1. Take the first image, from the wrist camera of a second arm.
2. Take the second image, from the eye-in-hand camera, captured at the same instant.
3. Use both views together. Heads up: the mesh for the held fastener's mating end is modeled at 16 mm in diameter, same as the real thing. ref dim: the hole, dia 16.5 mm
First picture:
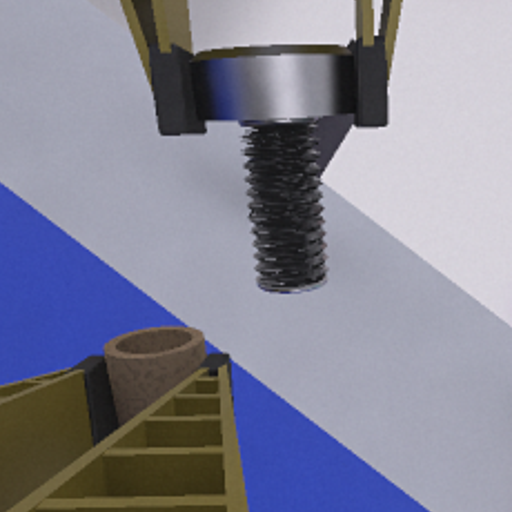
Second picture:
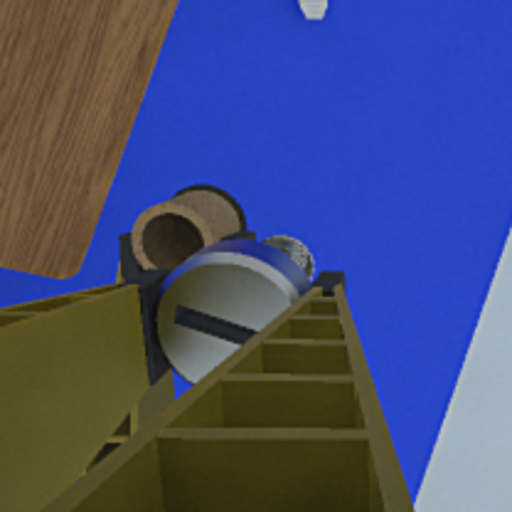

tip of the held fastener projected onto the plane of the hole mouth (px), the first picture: (297, 336)
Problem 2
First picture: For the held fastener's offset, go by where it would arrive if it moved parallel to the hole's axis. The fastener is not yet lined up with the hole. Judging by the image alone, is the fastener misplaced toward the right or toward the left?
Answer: Toward the right
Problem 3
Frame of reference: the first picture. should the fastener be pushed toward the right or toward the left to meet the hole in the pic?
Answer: toward the left
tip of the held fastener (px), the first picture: (293, 283)
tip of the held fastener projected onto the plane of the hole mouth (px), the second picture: (294, 253)
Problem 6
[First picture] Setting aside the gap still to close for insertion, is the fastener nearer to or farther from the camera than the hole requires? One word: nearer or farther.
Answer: nearer
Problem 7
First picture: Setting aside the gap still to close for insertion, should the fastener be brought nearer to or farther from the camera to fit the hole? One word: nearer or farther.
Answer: farther
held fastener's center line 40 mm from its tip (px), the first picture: (274, 77)
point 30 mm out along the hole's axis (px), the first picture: (130, 203)
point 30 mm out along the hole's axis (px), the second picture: (121, 272)
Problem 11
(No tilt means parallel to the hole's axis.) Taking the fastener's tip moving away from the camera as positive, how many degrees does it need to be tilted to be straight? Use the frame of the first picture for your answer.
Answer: -2.4°
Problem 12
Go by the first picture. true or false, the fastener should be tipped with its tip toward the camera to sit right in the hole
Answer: true
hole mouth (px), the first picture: (154, 341)
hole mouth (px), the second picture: (172, 243)
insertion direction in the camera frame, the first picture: [0.04, 0.92, 0.39]
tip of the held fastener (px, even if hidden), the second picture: (283, 264)
